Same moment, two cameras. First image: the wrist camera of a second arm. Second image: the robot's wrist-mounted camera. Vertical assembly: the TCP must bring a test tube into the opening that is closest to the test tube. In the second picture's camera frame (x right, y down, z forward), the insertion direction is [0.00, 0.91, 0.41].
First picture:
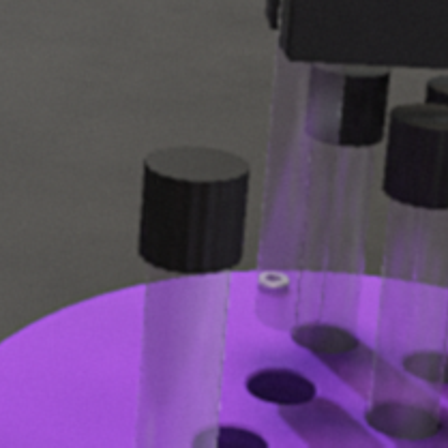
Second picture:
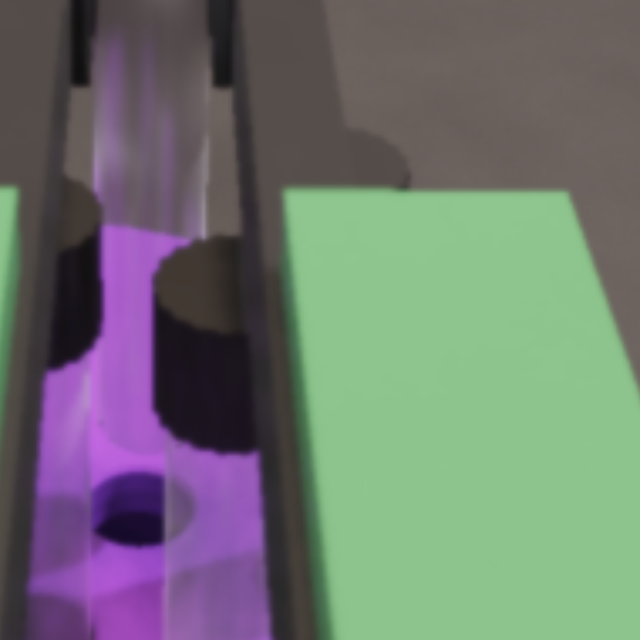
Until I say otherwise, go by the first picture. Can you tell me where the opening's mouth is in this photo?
(281, 385)
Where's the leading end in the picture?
(287, 317)
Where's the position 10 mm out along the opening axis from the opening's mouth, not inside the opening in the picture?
(287, 324)
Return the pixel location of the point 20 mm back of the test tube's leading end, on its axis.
(298, 192)
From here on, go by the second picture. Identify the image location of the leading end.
(148, 422)
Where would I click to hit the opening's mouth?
(138, 505)
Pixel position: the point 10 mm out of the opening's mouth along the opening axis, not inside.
(139, 426)
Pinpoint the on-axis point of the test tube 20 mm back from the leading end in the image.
(150, 252)
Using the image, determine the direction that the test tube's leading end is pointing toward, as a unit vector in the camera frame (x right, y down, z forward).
[0.00, 0.91, 0.41]
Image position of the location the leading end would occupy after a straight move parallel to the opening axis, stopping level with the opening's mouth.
(148, 505)
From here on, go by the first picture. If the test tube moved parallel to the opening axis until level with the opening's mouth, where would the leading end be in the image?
(281, 382)
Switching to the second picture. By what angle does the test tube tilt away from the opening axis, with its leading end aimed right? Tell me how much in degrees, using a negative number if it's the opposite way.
0
